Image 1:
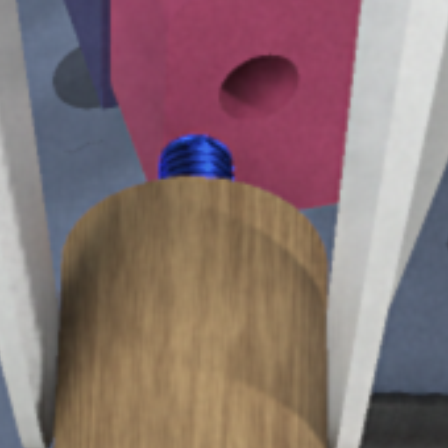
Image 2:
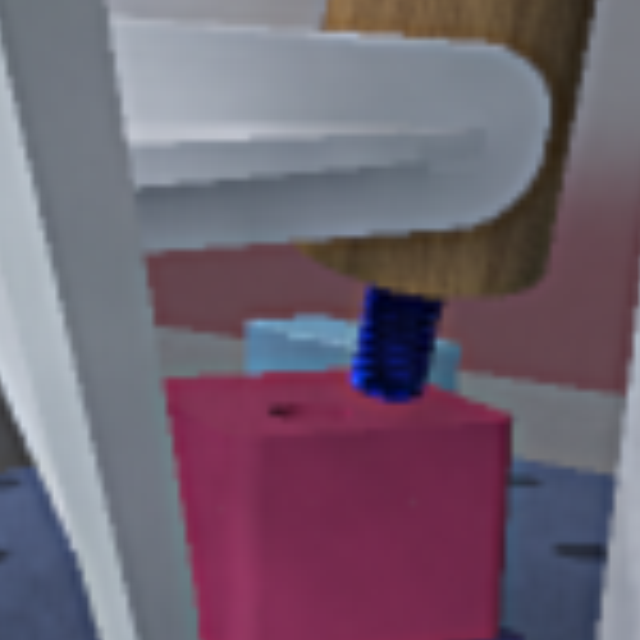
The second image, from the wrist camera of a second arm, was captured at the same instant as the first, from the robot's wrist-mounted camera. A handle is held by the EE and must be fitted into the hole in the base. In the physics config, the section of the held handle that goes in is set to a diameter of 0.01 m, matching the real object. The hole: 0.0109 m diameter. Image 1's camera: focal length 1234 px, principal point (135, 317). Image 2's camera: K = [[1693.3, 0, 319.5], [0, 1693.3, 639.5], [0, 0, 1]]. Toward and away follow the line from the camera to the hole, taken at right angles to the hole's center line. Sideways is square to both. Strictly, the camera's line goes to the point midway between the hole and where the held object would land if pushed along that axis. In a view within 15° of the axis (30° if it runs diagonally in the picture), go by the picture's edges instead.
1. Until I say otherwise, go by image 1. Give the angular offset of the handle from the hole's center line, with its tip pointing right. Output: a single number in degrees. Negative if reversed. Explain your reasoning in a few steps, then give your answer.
Tip at (196, 160)
30 mm back along its center line: (192, 344)
If it were straight, that would be at (268, 337)
The difference has a component of 72.0 px left
At about 8.7 px/mm, that's 72.0 / 8.7 = 8.3 mm
Its tail end leans asin(8.3 / 30) = 16° that way, so its tip points right
Answer: +16
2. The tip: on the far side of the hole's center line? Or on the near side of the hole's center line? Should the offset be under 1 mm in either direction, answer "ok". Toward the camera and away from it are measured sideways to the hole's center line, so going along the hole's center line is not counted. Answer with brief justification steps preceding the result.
Image 1: tip at (196, 160), hole at (258, 88)
Image 2: tip at (387, 386), hole at (310, 412)
Let g be the gap along the axis, d the offset away from image 1's camera, and s the offset to the right in image 1
s ≈ -11.1 mm
In image 1 it looks 4.6 mm out along the axis: 0.71 g + 0.7 d + 0.03 s = 4.6
In image 2 it looks 3.5 mm out along the axis: 0.98 g + 0.14 d + 0.13 s = 3.5
Solving: g = 4.7 mm, d = 2.3 mm
Answer: far side
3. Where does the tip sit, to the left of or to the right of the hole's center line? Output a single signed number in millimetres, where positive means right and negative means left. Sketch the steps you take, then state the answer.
Tip at (196, 160), hole at (258, 88)
Gap along the axis ≈ 4.7 mm
Pushed straight in, it lands at (186, 135)
Its miss has a component of 85.6 px left
Scale that way ≈ 7.71 px/mm
Offset = 85.6 / 7.71 = 11.1 mm
Answer: -11.1
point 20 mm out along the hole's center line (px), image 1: (310, 196)
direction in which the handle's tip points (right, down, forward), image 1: [0.05, -0.78, 0.62]
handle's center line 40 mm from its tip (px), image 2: (449, 64)
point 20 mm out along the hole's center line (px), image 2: (314, 254)
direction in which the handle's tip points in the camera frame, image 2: [-0.15, 0.82, 0.56]
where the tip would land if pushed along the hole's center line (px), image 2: (385, 423)
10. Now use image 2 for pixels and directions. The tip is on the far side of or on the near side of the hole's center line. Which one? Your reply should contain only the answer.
near side
